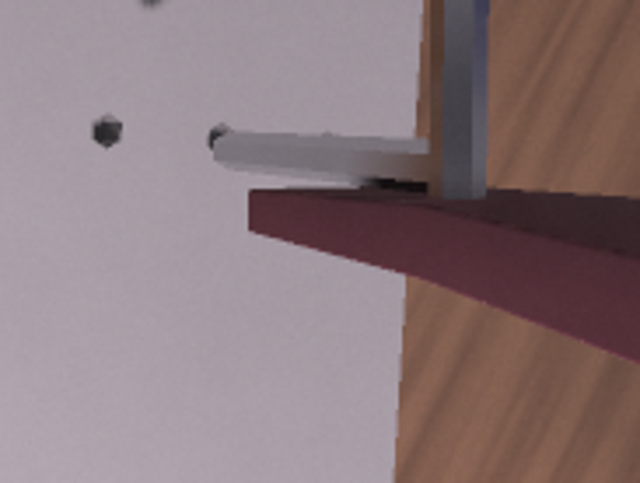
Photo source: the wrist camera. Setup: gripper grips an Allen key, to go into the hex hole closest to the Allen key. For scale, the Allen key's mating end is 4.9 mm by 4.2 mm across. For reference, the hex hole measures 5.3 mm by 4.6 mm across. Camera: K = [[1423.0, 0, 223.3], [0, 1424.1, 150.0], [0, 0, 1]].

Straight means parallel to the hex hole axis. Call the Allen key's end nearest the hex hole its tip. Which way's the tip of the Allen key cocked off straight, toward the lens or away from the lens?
Away
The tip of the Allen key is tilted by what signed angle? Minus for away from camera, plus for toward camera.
-11°
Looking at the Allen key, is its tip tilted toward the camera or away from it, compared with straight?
away
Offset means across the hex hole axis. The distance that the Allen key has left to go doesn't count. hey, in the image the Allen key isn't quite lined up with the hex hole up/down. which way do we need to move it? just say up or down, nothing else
up
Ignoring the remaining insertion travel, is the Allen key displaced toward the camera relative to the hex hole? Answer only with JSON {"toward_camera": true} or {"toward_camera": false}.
{"toward_camera": false}
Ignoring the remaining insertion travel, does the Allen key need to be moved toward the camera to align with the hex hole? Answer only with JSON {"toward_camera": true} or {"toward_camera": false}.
{"toward_camera": true}
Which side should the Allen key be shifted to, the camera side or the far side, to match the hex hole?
The camera side, 1.2 mm.
